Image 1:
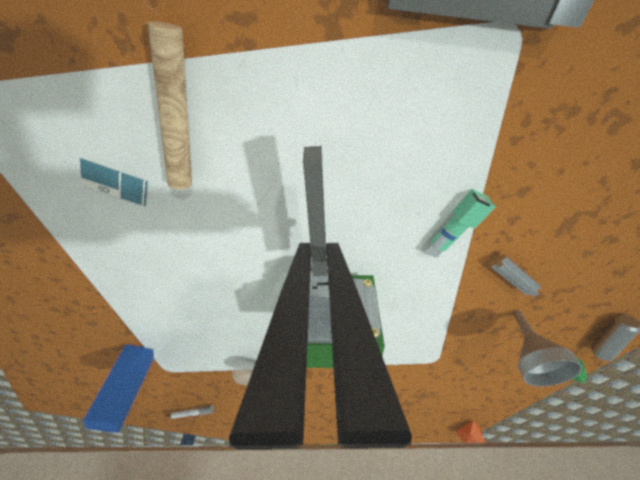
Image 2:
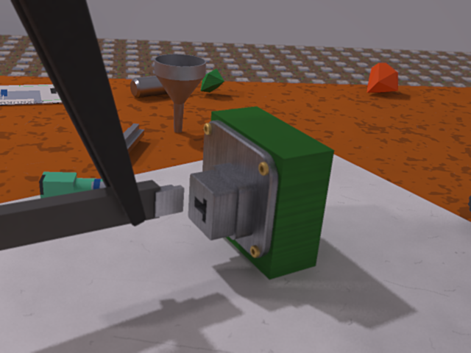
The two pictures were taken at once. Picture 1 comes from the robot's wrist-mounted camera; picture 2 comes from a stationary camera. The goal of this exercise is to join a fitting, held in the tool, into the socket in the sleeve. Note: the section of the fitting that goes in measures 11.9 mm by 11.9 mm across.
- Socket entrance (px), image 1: (321, 282)
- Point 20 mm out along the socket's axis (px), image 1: (321, 260)
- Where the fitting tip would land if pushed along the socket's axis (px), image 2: (201, 190)
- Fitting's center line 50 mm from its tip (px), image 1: (316, 213)
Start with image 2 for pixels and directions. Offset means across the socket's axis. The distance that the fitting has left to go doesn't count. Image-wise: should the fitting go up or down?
Down
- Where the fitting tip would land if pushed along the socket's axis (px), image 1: (320, 292)
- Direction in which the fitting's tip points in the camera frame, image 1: [0.05, 0.75, 0.66]
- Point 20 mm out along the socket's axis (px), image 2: (160, 214)
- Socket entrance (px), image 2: (200, 206)
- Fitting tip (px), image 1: (320, 279)
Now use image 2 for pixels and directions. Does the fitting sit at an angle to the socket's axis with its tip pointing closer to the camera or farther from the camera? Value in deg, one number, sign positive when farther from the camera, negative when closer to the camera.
3
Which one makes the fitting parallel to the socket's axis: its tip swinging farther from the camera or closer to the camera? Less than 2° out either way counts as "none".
Closer
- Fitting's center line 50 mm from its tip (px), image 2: (67, 215)
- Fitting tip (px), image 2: (177, 194)
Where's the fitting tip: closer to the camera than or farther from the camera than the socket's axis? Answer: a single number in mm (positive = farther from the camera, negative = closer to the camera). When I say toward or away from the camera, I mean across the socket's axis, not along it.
-4.5
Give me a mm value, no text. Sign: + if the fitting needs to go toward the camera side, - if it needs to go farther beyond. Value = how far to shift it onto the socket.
-4.5
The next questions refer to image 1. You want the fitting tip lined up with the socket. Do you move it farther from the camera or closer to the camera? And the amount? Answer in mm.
Farther, 8.7 mm
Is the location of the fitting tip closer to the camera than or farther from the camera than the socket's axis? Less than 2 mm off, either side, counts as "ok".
Closer
